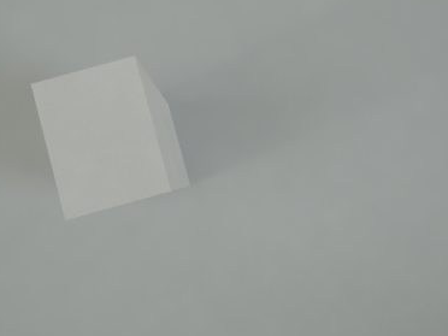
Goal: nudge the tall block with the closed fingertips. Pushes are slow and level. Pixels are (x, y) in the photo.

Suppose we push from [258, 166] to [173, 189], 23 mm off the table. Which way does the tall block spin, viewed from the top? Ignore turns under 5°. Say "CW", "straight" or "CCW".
CW

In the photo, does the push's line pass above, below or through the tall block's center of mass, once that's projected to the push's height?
Below it

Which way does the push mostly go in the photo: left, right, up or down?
left
